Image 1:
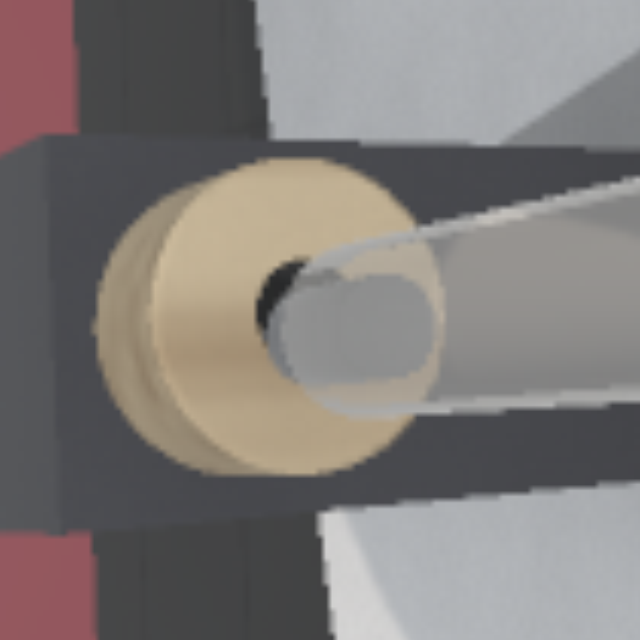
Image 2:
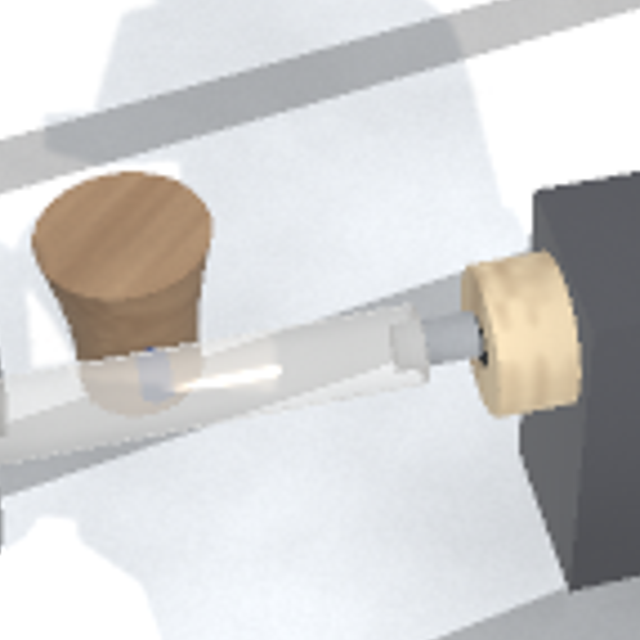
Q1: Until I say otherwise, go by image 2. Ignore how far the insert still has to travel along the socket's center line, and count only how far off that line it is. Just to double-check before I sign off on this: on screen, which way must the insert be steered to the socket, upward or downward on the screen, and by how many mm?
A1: Downward, 1.0 mm
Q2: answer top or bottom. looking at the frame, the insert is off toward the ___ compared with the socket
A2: top
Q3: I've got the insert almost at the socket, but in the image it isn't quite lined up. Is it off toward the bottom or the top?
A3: top
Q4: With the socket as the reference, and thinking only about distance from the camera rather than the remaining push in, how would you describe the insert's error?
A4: Further from the camera than the target
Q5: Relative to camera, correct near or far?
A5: Near
